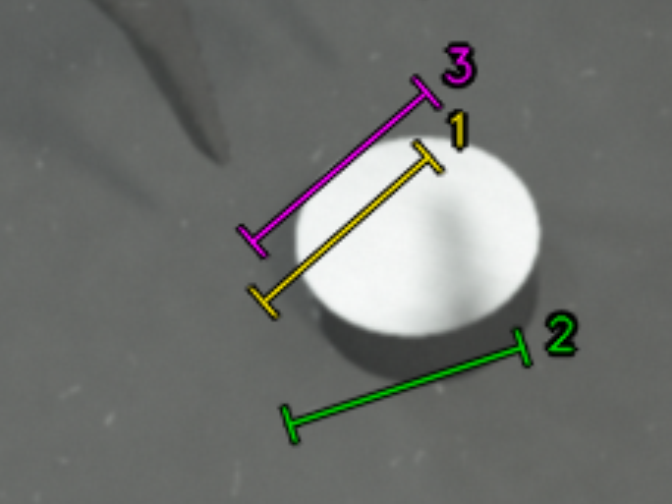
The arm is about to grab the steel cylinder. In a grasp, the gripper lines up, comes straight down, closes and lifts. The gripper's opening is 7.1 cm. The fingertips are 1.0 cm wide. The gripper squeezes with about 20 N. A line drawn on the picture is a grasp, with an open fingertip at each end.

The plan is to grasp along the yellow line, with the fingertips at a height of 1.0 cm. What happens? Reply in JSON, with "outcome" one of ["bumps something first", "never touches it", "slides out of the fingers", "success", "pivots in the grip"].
{"outcome": "slides out of the fingers"}
